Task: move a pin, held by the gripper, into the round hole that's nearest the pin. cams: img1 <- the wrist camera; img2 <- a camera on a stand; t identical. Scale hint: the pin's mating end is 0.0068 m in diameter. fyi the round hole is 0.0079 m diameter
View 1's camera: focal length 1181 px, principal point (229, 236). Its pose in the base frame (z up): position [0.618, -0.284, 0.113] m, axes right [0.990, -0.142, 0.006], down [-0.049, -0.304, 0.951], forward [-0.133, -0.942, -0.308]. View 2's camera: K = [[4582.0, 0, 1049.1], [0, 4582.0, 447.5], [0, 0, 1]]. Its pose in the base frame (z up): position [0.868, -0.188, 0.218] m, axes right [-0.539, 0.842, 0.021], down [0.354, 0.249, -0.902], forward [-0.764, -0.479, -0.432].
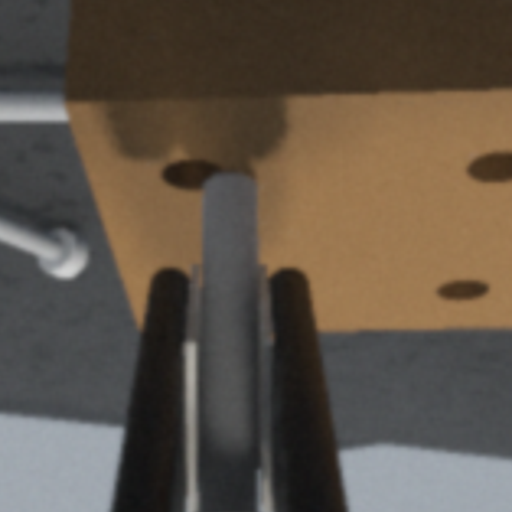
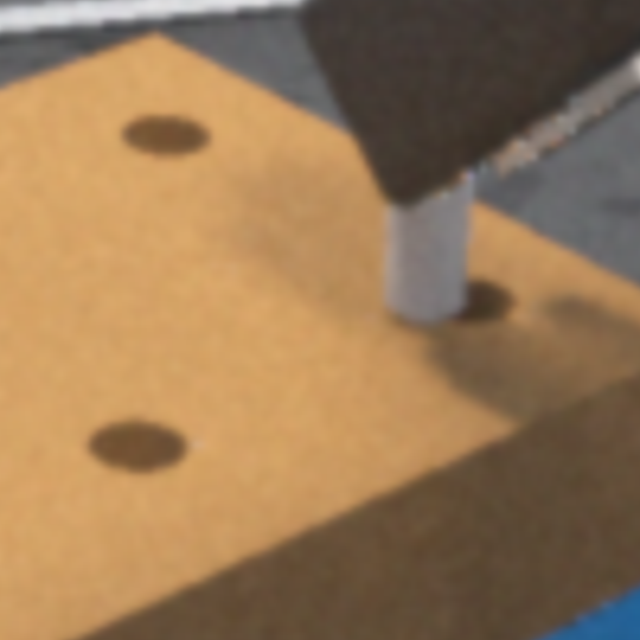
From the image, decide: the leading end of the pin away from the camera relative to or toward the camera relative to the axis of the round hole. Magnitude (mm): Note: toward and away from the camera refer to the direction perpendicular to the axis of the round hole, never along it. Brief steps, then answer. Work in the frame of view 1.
View 1: tip at (230, 179), round hole at (192, 175)
View 2: tip at (422, 310), round hole at (470, 300)
Let g be the gap along the axis, d the offset away from view 1's camera, and s the offset to the right in view 1
s ≈ 4.7 mm
In view 1 it looks 0.5 mm out along the axis: 0.87 g + 0.49 d - 0.01 s = 0.5
In view 2 it looks -3.9 mm across the axis (right is positive): -0.69 d - 0.72 s = -3.9
Solving: g = 0.2 mm, d = 0.7 mm
Answer: away, 0.7 mm

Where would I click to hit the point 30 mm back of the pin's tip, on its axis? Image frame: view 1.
(229, 414)

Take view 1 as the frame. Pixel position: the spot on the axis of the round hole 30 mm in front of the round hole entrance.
(188, 411)

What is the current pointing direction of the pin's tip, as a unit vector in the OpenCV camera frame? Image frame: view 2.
[-0.14, 0.85, 0.50]

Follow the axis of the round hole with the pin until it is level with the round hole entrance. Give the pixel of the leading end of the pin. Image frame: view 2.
(422, 311)

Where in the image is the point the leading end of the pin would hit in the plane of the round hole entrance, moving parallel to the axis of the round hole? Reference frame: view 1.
(230, 178)
